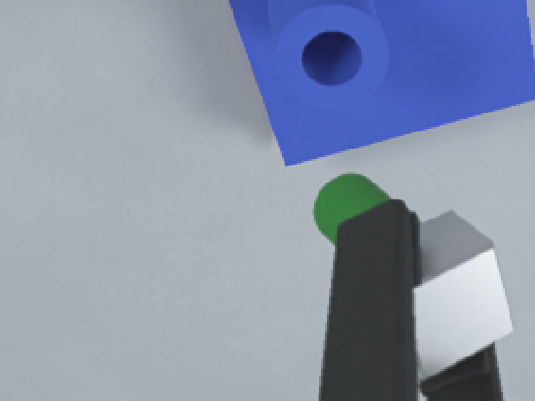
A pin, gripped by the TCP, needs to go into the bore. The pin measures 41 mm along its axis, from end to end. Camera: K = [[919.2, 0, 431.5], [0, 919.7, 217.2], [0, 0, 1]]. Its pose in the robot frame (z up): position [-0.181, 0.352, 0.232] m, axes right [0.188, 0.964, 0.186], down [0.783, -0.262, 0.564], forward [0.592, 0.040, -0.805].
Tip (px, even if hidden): (344, 205)
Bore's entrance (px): (332, 58)
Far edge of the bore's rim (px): (337, 85)
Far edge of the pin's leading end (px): (351, 230)
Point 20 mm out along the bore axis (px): (342, 103)
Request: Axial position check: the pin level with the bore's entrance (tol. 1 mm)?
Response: No
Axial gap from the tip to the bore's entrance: 46.5 mm
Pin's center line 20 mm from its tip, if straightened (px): (359, 276)
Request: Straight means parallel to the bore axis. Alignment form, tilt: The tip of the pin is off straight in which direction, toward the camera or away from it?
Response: The tip is off straight by 7.6° away from the camera.
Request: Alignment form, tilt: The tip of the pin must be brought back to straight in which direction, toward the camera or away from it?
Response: The tip must be brought back 7.6° toward the camera.
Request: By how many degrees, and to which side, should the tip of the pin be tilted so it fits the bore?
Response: 17.5° to the right
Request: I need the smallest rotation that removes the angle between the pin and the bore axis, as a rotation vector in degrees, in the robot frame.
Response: [18, 6, 0]
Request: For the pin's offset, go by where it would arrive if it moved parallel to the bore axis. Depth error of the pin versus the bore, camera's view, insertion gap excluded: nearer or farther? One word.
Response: farther
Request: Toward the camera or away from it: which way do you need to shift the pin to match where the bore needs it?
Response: Toward
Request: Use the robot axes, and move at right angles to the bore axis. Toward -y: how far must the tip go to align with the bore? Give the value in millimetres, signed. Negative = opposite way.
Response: -3.8
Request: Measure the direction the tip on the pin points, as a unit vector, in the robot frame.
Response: [0.11, -0.31, -0.95]
